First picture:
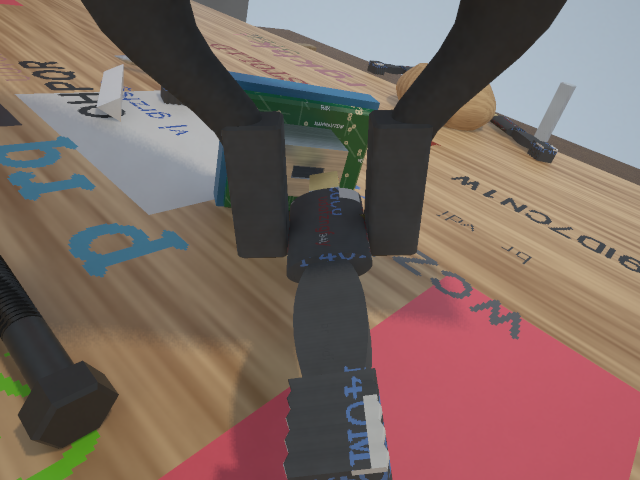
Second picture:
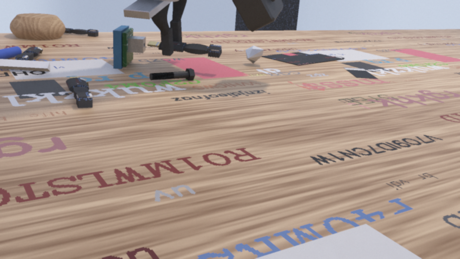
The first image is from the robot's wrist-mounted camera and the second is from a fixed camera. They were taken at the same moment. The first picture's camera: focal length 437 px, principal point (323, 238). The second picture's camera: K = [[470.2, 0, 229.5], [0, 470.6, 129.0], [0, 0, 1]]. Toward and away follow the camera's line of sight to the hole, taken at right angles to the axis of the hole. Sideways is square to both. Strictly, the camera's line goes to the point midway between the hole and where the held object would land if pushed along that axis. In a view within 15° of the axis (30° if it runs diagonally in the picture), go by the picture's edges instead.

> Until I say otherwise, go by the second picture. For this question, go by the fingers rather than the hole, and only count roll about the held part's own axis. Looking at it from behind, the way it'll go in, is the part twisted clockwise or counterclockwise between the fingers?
counterclockwise
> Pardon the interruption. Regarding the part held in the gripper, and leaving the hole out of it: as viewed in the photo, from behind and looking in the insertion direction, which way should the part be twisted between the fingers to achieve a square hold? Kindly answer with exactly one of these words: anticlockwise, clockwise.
clockwise
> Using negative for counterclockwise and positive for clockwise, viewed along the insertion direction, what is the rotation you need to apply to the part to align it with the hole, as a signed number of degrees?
+22.3°
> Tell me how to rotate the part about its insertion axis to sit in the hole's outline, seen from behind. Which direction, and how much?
Clockwise, 22.3 degrees
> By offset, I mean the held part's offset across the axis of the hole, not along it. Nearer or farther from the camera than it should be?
farther
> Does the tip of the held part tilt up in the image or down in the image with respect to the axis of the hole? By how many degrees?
up, 2.5°
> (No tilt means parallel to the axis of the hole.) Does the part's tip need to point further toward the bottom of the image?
Yes
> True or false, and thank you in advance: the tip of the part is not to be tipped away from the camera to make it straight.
True
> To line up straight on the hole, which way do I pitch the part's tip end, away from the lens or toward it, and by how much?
Toward the lens, 15.7°
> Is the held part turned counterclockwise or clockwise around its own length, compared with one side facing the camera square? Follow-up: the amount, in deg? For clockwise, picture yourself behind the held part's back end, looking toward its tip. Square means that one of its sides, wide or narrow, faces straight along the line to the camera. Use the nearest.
Unclear from this view: somewhere between 11.0° clockwise and 57.0° counterclockwise. A closer look or another angle would help.
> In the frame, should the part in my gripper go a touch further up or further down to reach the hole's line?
down
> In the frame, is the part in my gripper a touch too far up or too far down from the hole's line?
up
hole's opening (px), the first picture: (307, 172)
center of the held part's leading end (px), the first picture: (323, 176)
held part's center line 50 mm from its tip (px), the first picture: (333, 340)
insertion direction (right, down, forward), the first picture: [-0.29, -0.56, 0.77]
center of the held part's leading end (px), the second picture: (148, 43)
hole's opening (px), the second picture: (144, 44)
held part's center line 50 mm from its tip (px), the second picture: (200, 49)
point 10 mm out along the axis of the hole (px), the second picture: (155, 45)
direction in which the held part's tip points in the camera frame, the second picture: [-0.97, -0.14, 0.22]
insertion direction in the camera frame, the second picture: [-1.00, -0.06, -0.04]
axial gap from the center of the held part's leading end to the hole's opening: 3.5 mm
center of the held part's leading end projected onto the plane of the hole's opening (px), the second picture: (144, 43)
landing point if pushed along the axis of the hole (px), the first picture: (319, 169)
